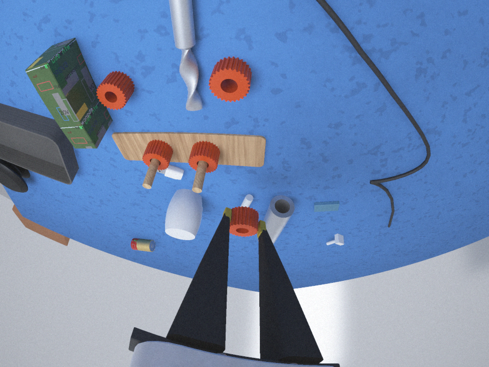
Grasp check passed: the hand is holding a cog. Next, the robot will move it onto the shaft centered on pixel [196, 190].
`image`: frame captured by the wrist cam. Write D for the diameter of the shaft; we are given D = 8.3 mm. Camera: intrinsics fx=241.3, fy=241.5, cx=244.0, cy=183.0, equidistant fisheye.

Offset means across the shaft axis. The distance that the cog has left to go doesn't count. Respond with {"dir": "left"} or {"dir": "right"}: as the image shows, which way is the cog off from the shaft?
{"dir": "right"}

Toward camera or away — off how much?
16 mm away from the camera.

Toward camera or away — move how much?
16 mm toward the camera.
